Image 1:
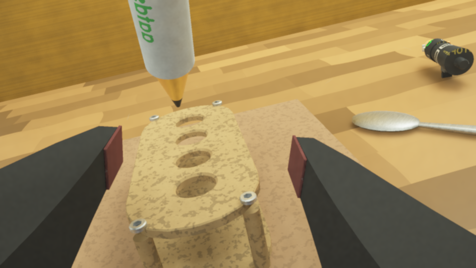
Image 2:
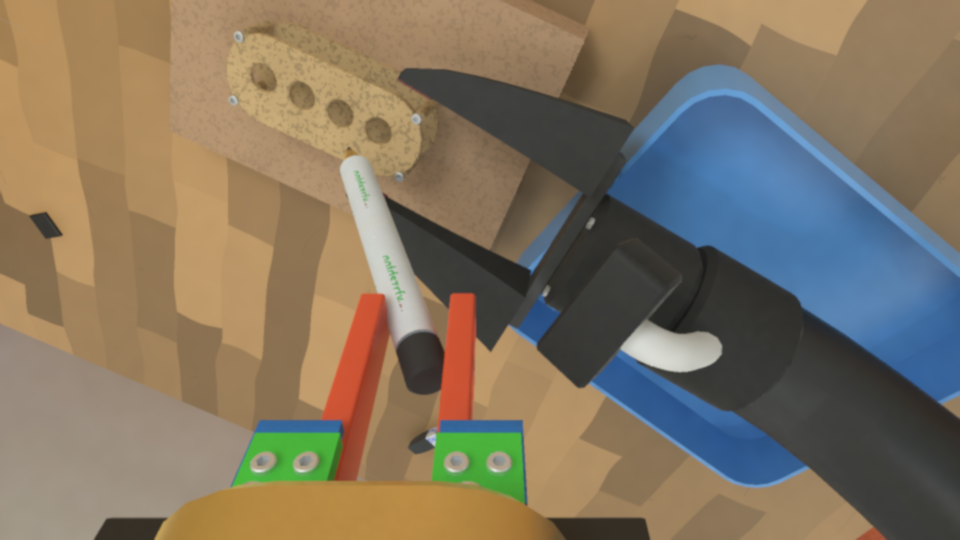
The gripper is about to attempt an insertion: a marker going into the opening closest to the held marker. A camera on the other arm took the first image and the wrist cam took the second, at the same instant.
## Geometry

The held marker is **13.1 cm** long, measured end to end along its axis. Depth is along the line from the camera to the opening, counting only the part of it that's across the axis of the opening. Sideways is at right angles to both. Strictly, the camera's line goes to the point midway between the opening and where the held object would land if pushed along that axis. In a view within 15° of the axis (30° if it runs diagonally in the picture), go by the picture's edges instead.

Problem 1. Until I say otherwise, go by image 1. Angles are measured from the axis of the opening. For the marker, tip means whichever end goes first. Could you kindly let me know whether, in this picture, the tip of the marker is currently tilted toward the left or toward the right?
The tip is tilted toward the left.

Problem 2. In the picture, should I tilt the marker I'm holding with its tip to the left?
No

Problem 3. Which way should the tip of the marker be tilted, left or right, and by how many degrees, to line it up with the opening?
Right, 3 degrees

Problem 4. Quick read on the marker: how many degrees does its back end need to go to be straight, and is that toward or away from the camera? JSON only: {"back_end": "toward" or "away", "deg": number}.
{"back_end": "away", "deg": 34}

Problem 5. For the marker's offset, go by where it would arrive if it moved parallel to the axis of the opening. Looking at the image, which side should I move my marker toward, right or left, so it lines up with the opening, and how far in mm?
Left, 1.3 mm

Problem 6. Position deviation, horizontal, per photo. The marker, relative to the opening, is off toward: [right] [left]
Right

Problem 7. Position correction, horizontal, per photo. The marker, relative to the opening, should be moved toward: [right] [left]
Left

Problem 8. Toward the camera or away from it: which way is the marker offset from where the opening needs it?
Away
